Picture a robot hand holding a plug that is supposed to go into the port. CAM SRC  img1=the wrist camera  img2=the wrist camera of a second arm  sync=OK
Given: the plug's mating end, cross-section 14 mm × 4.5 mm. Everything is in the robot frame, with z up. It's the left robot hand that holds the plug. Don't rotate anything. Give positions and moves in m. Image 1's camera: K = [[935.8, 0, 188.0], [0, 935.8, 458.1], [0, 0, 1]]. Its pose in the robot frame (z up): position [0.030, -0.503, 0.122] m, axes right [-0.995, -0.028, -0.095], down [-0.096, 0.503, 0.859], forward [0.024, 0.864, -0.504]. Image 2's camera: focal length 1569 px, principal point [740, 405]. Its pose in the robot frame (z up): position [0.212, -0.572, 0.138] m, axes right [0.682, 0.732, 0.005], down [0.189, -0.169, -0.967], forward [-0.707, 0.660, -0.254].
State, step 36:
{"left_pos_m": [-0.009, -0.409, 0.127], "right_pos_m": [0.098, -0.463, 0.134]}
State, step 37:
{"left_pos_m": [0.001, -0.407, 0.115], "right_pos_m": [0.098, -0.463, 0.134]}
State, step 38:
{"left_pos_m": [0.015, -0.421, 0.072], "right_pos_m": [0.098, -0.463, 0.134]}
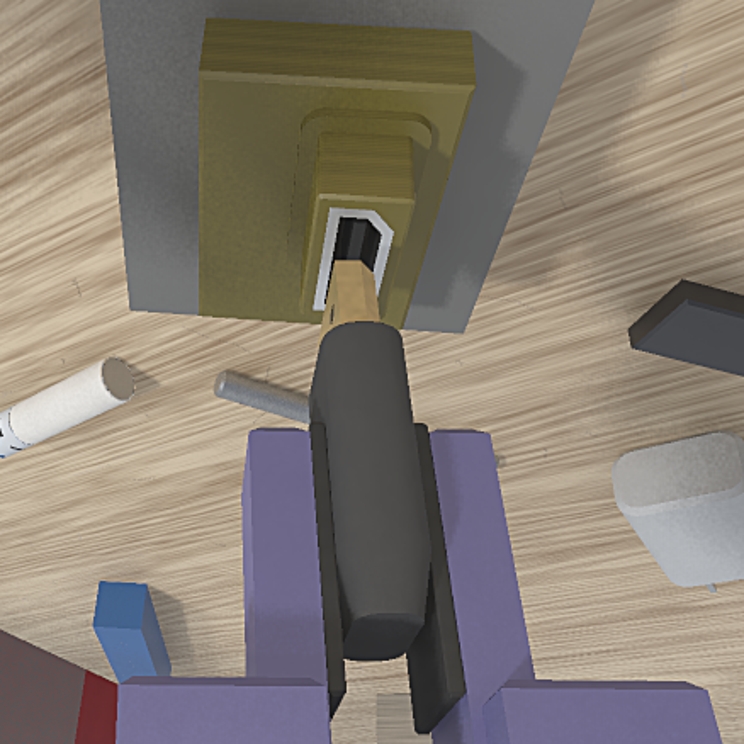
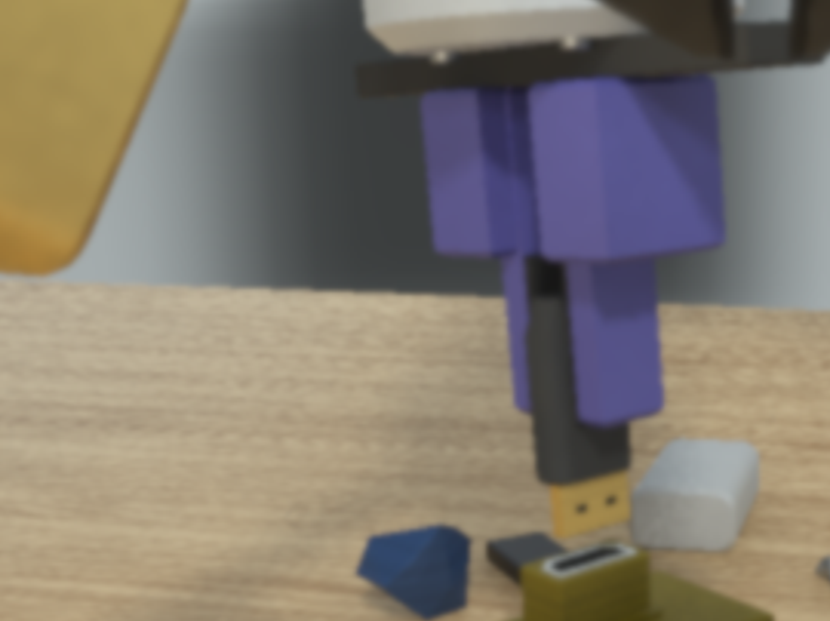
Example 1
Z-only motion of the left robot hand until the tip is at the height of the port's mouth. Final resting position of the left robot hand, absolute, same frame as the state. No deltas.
[0.015, -0.421, 0.066]

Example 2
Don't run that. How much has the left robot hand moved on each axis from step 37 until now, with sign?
[0.014, -0.014, -0.043]

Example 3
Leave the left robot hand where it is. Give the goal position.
[0.015, -0.421, 0.072]
